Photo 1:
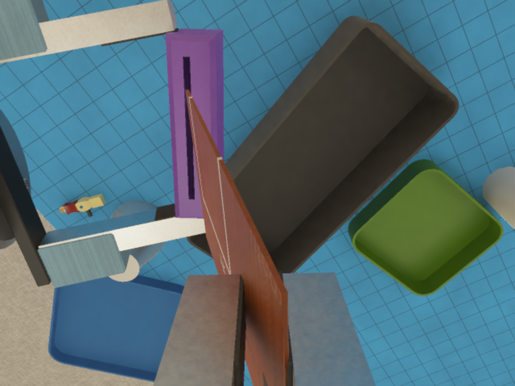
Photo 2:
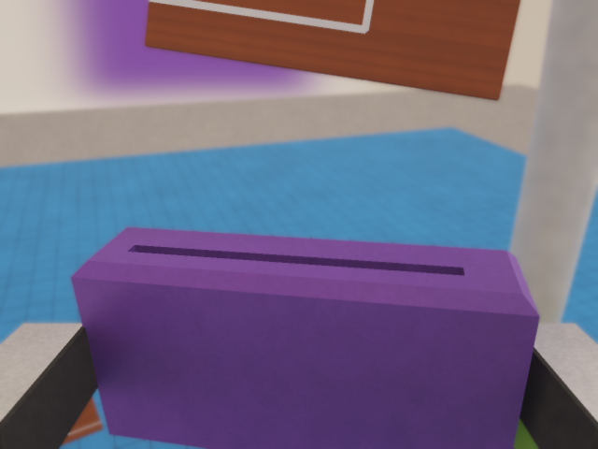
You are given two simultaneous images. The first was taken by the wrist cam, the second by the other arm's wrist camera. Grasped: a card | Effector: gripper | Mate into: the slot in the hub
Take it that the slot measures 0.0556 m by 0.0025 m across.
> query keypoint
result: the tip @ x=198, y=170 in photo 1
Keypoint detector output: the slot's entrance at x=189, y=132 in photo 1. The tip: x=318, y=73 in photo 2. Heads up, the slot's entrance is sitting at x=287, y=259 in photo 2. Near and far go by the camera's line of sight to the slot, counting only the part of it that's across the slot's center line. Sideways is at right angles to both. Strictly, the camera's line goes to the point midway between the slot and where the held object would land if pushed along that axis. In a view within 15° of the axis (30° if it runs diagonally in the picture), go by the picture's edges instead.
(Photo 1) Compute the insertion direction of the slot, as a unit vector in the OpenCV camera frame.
[0.00, -0.40, 0.92]
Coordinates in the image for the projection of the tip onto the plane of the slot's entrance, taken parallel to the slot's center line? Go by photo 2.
x=320, y=242
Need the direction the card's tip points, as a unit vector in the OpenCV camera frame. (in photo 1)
[-0.28, -0.50, 0.82]
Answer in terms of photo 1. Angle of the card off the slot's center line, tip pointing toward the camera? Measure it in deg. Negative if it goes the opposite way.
0
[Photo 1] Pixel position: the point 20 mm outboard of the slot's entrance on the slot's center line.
x=180, y=148
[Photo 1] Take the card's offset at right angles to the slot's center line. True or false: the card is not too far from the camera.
False
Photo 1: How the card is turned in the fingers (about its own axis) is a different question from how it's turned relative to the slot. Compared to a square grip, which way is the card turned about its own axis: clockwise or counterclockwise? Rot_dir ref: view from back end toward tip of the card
counterclockwise
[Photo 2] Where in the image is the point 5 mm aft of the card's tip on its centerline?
x=323, y=39
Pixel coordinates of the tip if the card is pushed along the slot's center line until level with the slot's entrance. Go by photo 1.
x=207, y=144
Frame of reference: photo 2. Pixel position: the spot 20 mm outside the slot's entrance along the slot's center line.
x=282, y=139
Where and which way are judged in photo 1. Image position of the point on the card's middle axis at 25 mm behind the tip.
x=213, y=211
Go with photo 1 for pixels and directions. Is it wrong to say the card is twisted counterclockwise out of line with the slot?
No
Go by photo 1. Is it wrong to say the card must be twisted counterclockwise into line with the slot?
Yes
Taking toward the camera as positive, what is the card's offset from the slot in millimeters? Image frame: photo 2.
-6 mm
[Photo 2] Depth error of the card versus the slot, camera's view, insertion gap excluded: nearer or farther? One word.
farther
